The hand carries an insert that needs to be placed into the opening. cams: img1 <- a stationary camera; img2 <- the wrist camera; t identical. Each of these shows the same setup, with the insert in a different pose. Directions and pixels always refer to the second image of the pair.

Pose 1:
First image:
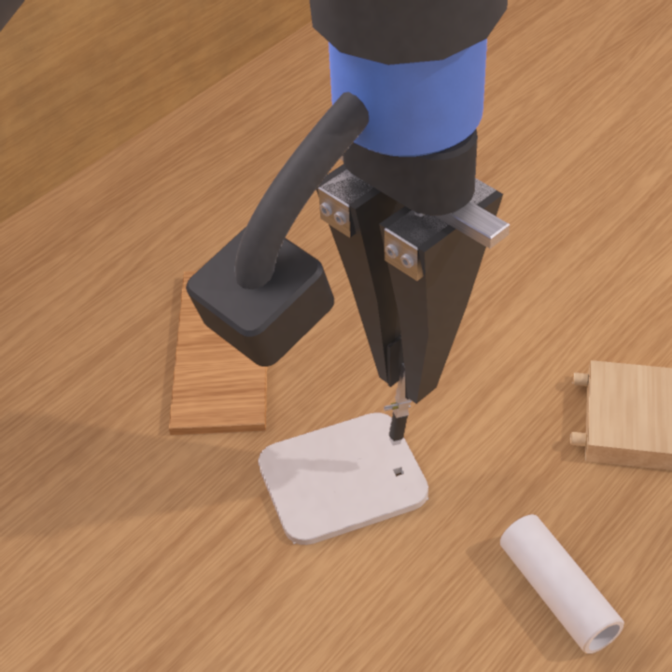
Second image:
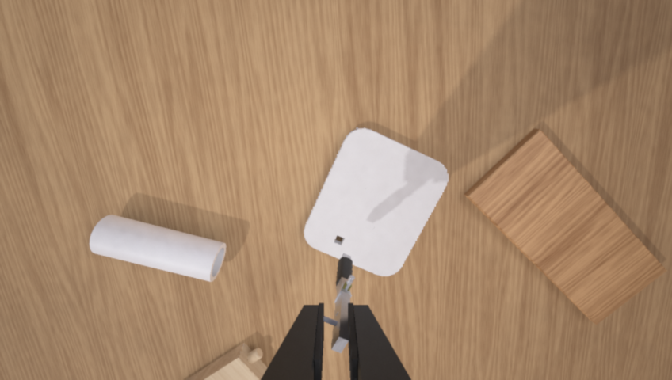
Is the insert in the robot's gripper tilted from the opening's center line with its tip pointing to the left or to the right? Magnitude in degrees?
4.0° right
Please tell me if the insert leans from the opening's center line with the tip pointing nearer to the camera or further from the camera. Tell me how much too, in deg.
7.1° nearer
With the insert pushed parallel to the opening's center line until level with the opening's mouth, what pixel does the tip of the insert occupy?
(344, 241)

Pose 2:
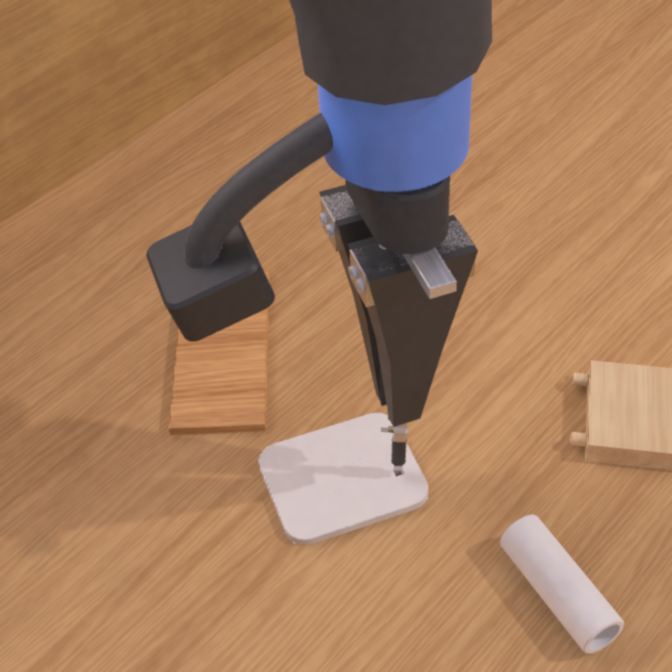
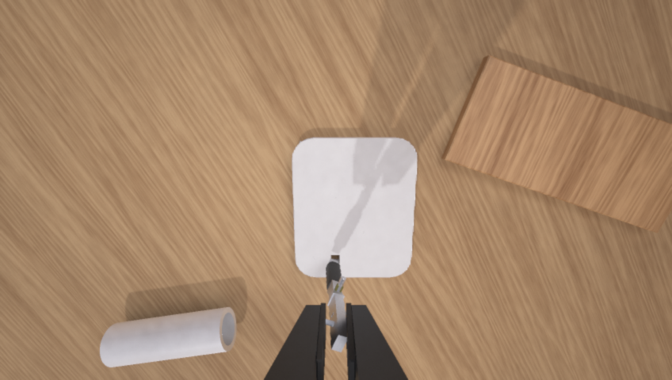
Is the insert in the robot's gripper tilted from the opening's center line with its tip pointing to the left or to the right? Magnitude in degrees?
3.3° left
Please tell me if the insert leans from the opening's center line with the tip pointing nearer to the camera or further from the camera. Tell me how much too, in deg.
3.2° nearer
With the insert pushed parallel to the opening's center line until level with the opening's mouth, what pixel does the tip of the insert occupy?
(332, 258)

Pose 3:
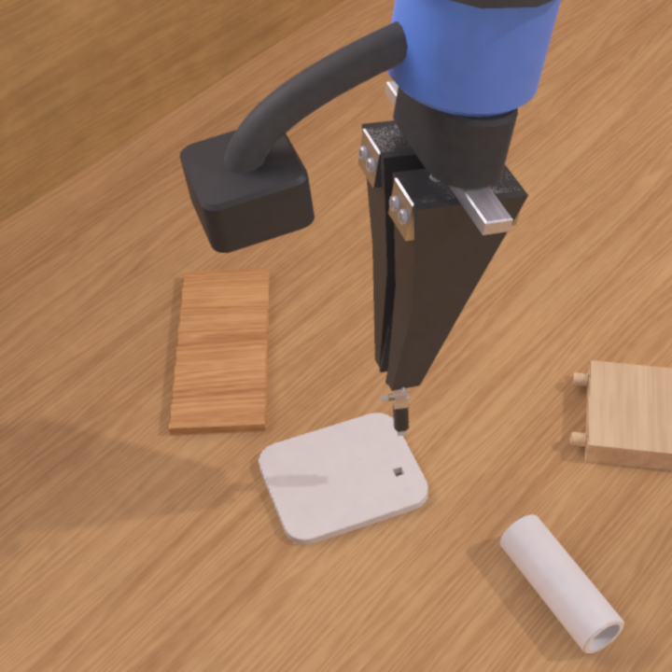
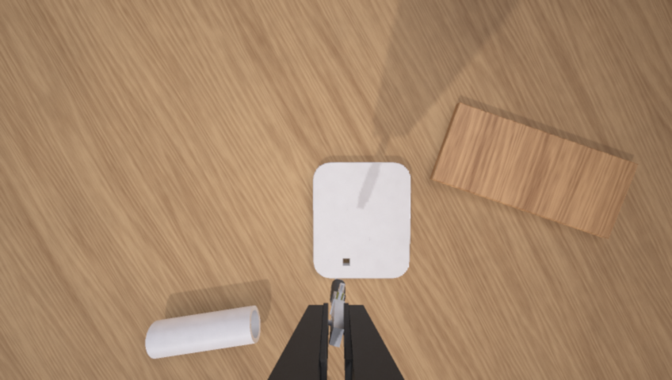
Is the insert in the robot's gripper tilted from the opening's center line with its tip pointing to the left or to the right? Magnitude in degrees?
0.9° right
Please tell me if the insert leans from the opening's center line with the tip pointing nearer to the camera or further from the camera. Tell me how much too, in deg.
1.6° further
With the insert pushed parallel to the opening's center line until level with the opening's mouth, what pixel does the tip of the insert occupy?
(337, 261)

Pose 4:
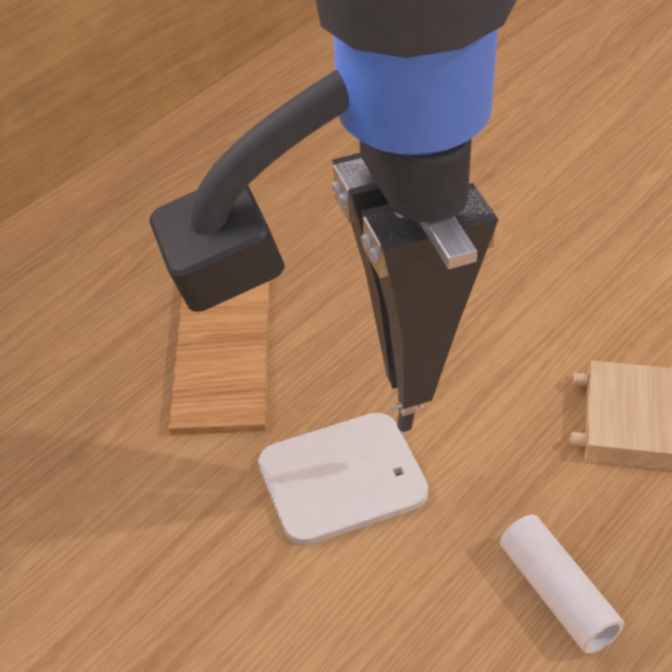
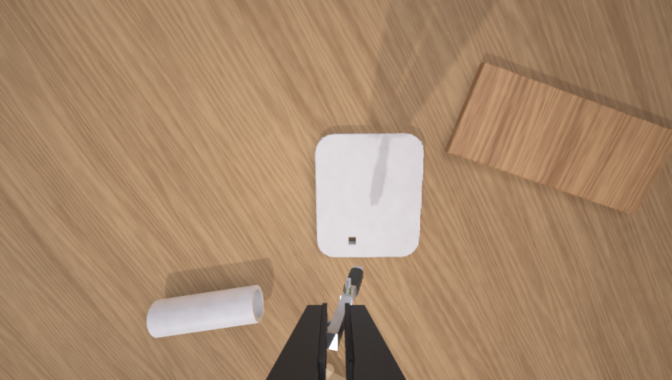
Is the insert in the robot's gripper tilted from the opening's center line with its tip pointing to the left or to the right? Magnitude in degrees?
13.4° right
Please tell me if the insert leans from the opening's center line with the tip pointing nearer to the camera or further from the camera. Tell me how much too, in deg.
2.4° further
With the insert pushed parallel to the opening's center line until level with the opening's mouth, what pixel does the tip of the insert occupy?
(354, 246)

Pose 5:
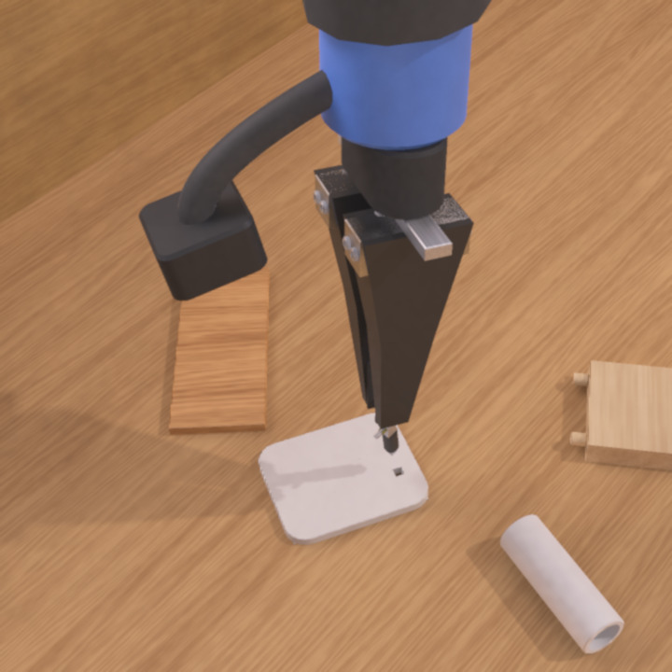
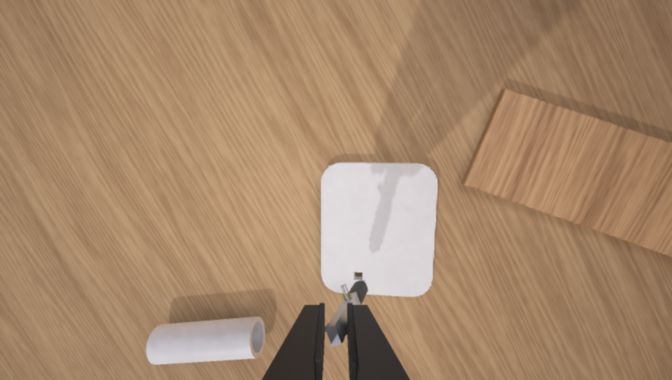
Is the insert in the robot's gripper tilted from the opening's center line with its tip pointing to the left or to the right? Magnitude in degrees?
9.5° right
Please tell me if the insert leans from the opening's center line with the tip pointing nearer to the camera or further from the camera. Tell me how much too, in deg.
6.2° further
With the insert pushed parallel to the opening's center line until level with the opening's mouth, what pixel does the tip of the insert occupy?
(363, 272)

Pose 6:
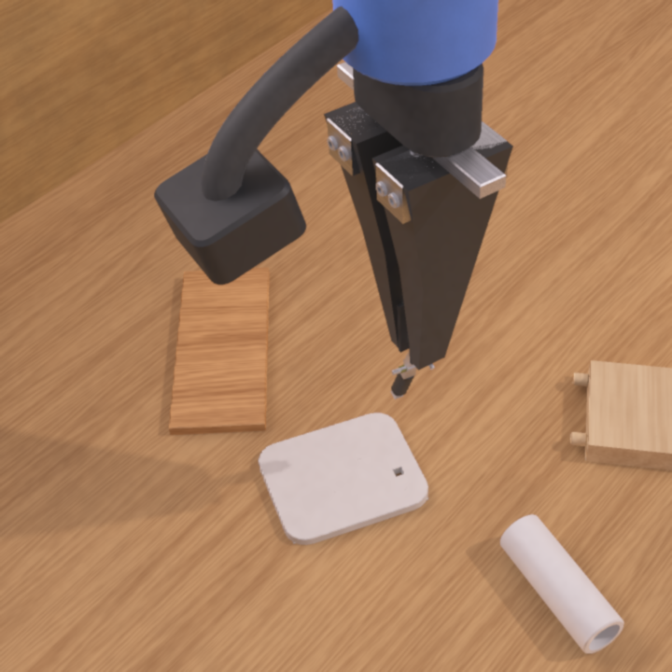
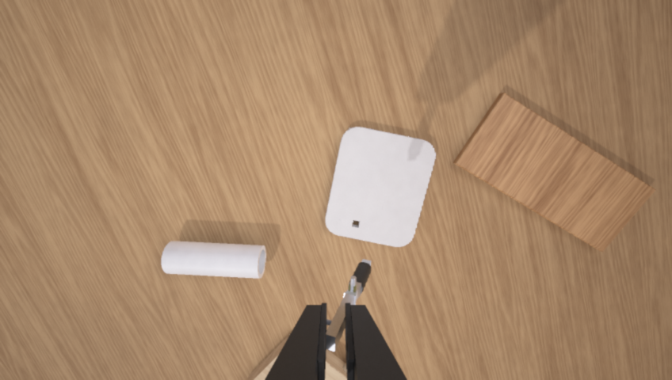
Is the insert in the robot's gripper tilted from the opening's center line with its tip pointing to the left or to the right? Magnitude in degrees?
17.8° right
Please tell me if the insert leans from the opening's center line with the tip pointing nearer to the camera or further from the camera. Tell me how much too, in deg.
2.5° nearer
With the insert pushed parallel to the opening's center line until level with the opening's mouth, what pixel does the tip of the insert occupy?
(361, 226)
